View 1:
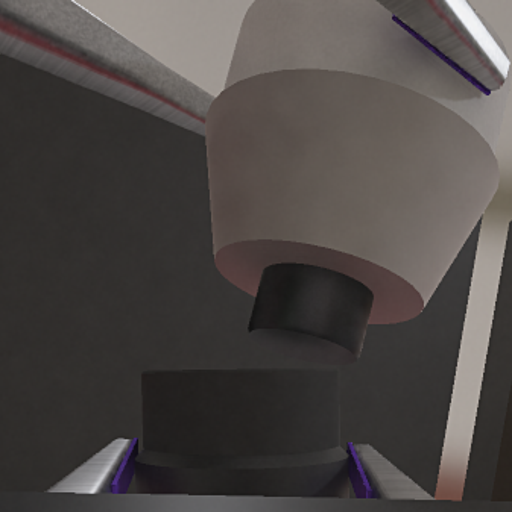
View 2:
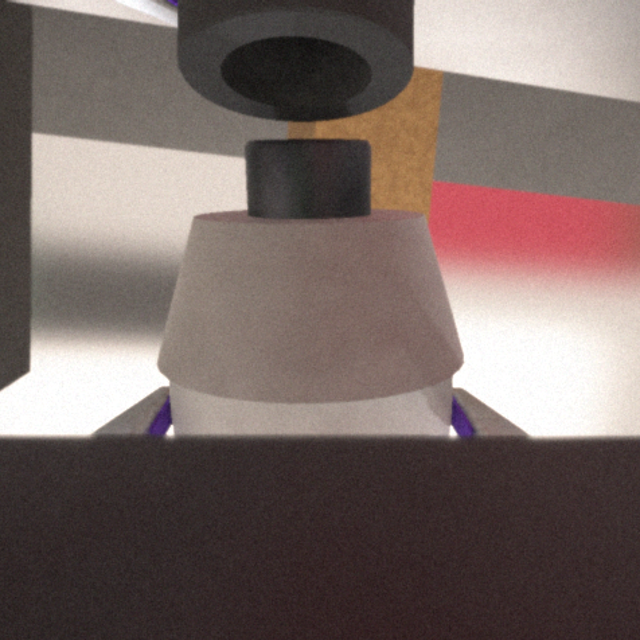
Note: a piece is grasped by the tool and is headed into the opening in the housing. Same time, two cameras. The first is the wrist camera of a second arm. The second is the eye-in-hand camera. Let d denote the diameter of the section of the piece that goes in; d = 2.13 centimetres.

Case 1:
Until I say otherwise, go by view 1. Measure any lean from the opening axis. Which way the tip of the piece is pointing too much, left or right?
It points too much to the left.
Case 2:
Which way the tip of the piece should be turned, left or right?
It should be turned to the right.
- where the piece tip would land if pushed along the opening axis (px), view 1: [302, 369]
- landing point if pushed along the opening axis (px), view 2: [308, 117]
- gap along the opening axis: 4 mm
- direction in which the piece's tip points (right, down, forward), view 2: [-0.01, -0.95, -0.32]
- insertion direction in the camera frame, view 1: [0.01, 1.00, 0.08]
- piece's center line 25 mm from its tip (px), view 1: [333, 221]
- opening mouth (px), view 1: [240, 369]
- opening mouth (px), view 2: [296, 76]
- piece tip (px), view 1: [302, 347]
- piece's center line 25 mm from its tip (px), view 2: [310, 289]
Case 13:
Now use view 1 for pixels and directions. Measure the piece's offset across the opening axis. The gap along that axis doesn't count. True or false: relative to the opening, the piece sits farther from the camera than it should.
True
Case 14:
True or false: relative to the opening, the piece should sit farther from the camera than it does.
False
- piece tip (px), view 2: [308, 141]
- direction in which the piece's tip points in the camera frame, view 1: [-0.24, 0.96, -0.11]
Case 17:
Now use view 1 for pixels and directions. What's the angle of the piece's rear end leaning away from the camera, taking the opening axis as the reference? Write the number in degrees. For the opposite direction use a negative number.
12
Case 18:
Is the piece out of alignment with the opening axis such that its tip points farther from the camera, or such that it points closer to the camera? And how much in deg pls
12° closer
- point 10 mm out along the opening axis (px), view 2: [296, 144]
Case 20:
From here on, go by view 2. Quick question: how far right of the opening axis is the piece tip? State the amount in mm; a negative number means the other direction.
2
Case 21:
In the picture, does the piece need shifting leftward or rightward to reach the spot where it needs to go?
It needs shifting leftward.
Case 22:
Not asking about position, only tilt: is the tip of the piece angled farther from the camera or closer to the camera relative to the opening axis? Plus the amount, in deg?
18° closer
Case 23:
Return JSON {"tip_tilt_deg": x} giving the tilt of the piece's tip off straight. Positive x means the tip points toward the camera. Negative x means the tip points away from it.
{"tip_tilt_deg": 18}
